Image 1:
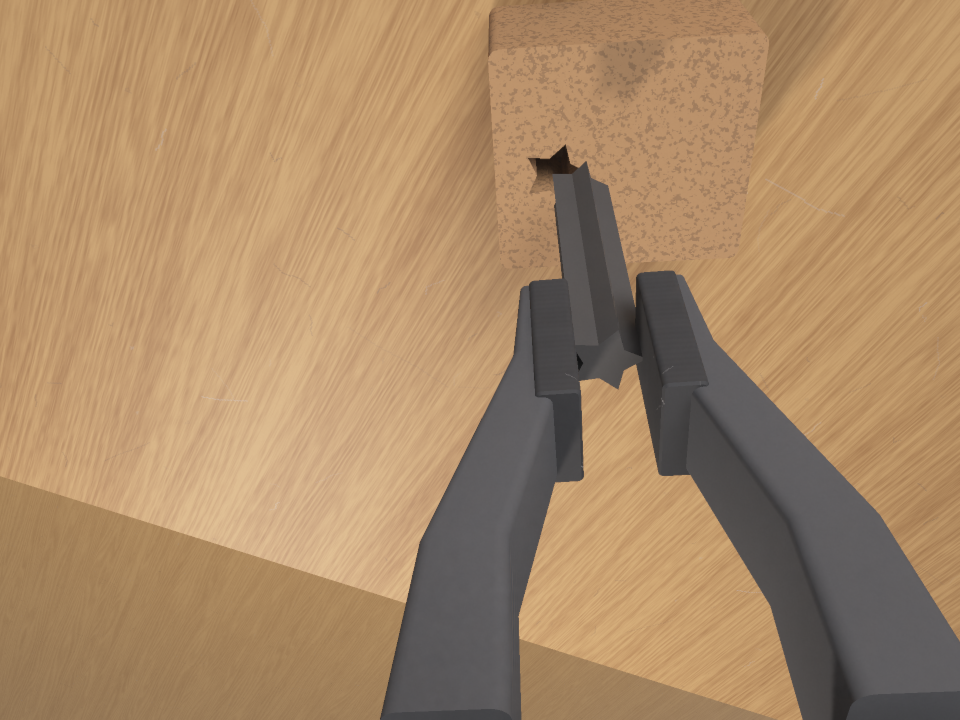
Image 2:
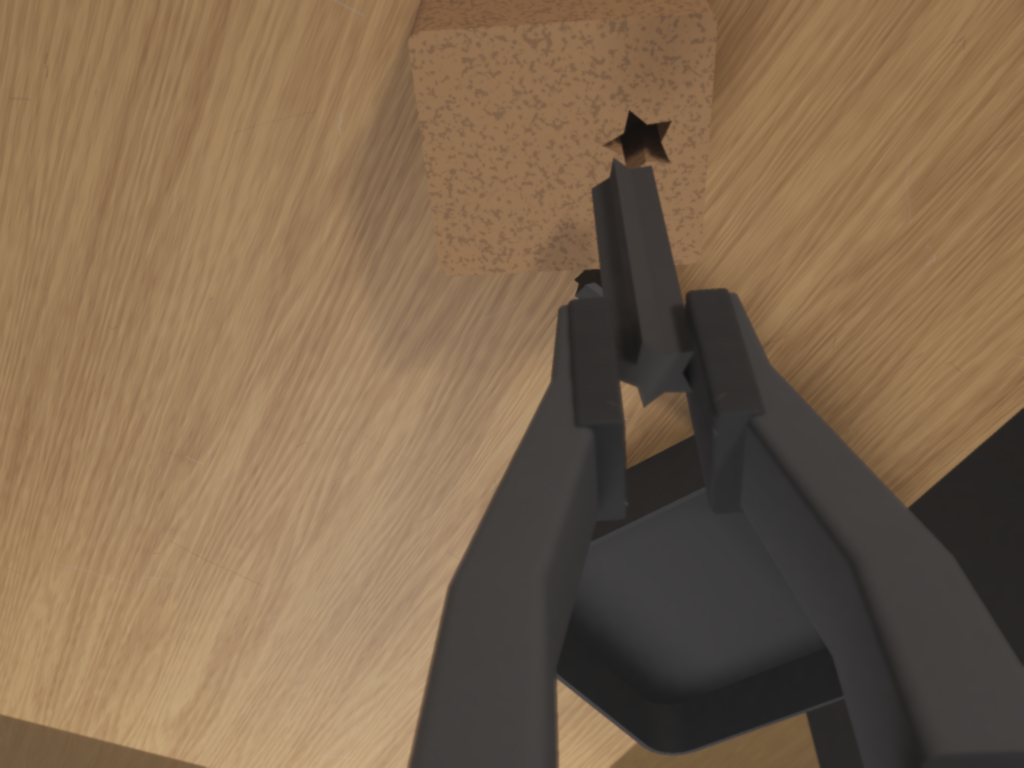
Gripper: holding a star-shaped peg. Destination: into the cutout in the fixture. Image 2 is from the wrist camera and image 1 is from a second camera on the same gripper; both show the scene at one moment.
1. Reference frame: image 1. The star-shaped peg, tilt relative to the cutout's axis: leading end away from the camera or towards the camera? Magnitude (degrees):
0°
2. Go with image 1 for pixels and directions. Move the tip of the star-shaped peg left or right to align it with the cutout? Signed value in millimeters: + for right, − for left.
-6.0
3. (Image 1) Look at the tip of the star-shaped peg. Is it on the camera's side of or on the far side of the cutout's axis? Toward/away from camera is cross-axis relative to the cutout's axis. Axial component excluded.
camera's side
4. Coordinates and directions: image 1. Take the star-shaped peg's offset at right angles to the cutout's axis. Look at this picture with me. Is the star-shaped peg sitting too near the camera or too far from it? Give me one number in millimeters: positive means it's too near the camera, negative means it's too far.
+3.1 mm
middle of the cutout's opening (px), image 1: (555, 174)
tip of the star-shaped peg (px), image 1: (577, 187)
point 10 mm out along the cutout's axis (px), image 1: (557, 189)
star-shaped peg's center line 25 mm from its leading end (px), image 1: (584, 231)
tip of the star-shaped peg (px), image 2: (624, 185)
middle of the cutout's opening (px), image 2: (640, 143)
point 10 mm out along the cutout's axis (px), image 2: (643, 159)
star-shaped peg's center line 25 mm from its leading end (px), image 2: (632, 233)
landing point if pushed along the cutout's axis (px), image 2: (619, 157)
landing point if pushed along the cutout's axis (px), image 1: (573, 162)
